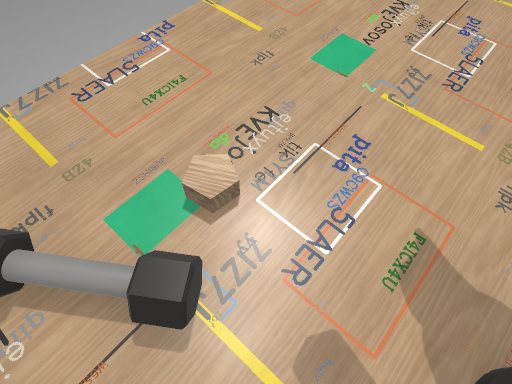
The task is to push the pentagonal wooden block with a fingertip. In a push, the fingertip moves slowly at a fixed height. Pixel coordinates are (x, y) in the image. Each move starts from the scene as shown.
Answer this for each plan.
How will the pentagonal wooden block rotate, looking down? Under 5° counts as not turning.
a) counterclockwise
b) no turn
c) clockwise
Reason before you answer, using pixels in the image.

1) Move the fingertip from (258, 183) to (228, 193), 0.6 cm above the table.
Center of mass: (211, 181)
Looking along the push, its line passes 1.4 cm left of the center of mass.
Pushing on the left turns it clockwise.
Answer: c

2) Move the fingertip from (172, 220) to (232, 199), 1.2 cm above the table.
Center of mass: (211, 181)
Looking along the push, its line passes 2.6 cm right of the center of mass.
Pushing on the right turns it counterclockwise.
Answer: a

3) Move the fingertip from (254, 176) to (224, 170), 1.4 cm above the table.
Center of mass: (211, 181)
Looking along the push, its line passes 1.5 cm right of the center of mass.
Pushing on the right turns it counterclockwise.
Answer: a

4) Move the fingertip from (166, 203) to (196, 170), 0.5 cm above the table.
Center of mass: (211, 181)
Looking along the push, its line passes 2.4 cm left of the center of mass.
Pushing on the left turns it clockwise.
Answer: c

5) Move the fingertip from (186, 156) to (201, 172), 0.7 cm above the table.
Center of mass: (211, 181)
The line of the push goes through the center of mass.
That leaves almost no lever to turn it.
Answer: b

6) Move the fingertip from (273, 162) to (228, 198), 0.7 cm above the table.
Center of mass: (211, 181)
Looking along the push, its line passes 2.2 cm left of the center of mass.
Pushing on the left turns it clockwise.
Answer: c
